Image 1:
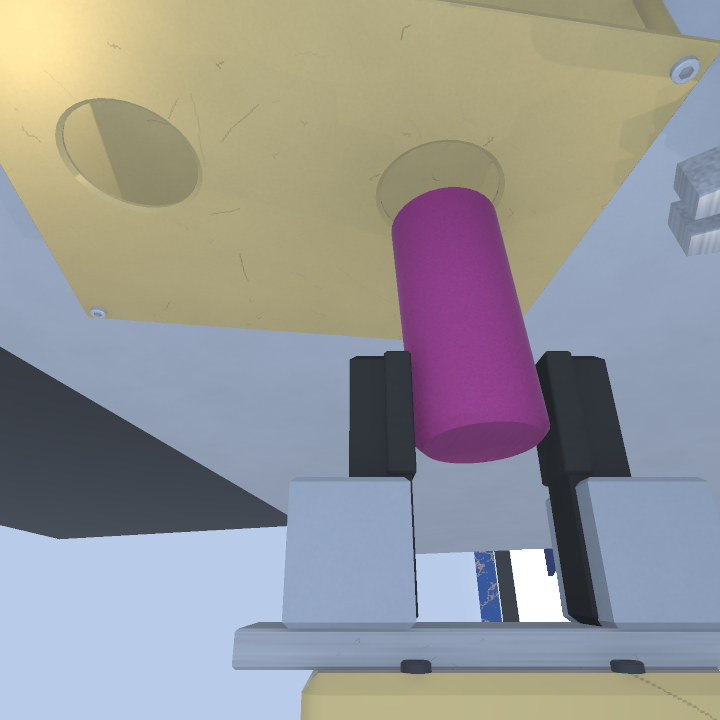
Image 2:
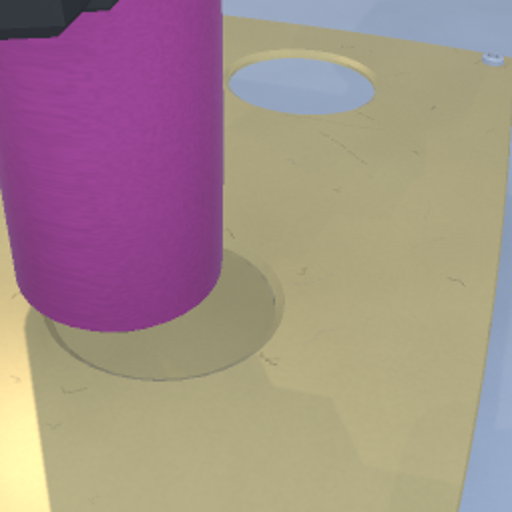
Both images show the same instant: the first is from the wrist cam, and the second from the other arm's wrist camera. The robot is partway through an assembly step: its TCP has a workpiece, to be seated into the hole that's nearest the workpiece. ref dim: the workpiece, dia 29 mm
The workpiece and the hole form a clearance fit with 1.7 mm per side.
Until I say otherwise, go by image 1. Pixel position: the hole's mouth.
x=439, y=195

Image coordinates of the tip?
x=442, y=223

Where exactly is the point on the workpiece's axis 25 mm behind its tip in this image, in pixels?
x=455, y=295

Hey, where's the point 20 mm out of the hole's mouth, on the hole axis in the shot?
x=445, y=250

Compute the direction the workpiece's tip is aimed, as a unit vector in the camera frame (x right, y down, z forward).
[-0.05, -0.87, 0.50]

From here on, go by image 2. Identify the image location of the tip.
x=119, y=270

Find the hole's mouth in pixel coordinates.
x=163, y=296

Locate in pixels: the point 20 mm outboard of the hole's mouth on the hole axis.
x=160, y=175

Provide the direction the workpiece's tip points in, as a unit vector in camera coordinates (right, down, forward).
[0.11, 0.80, 0.60]

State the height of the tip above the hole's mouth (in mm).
4.6

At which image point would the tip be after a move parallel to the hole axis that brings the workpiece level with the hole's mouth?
x=120, y=296

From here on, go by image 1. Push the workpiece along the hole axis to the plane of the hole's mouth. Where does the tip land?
x=441, y=211

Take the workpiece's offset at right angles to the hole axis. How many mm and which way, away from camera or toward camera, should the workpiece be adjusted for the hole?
6.2 mm toward the camera.

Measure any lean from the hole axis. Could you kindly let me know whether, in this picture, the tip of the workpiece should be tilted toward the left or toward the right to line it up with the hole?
The tip should be tilted toward the right.
